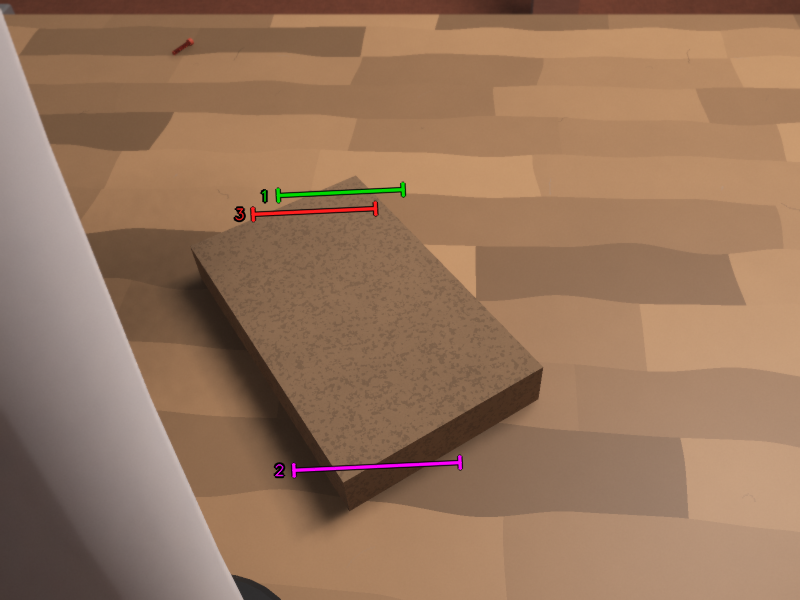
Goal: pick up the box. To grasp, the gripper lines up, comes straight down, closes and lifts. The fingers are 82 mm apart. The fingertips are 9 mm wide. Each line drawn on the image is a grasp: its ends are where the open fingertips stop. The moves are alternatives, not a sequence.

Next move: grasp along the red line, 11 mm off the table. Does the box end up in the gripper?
No

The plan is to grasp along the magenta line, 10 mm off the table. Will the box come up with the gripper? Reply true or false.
false
